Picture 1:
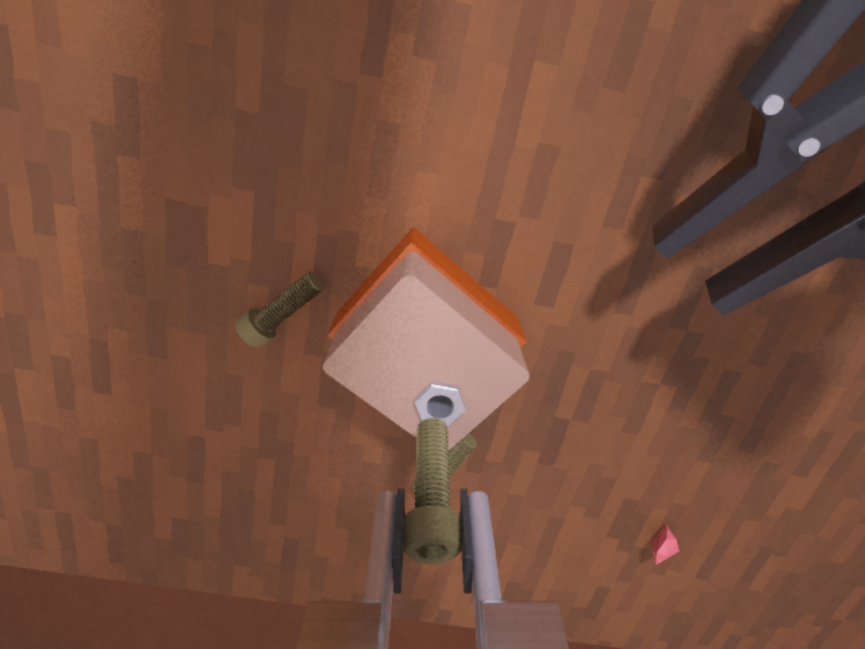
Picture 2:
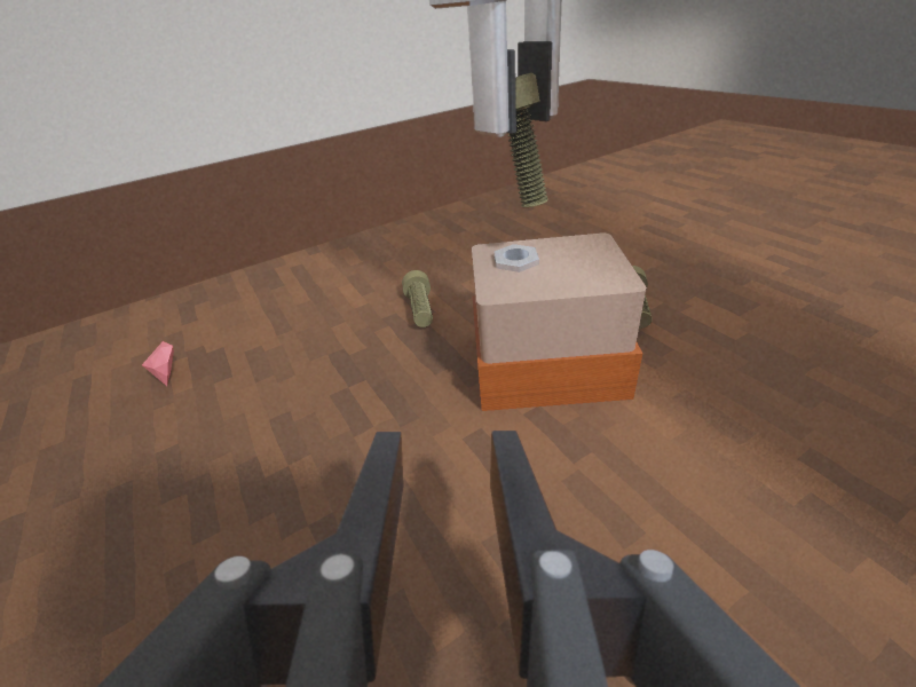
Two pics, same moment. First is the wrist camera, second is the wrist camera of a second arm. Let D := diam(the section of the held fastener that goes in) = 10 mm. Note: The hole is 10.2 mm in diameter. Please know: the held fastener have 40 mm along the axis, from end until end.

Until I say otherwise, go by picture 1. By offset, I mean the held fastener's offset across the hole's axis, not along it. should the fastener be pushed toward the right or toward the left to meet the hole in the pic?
toward the right
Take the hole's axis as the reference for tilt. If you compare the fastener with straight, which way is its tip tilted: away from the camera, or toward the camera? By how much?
Toward the camera, 15 degrees
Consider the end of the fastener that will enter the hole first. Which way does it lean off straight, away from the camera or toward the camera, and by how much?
Toward the camera, 15°
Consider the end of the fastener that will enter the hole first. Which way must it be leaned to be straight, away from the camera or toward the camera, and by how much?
Away from the camera, 15°
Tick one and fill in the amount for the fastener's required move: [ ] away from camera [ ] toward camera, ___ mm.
Away from camera, 6.7 mm
